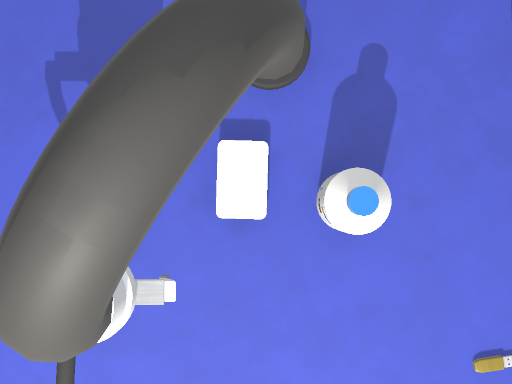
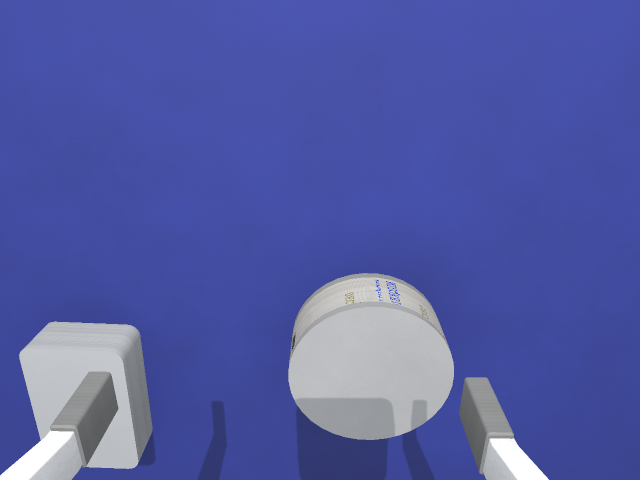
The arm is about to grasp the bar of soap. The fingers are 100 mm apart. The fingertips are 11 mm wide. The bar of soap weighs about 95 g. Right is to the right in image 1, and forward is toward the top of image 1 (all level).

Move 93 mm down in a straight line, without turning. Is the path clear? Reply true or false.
true
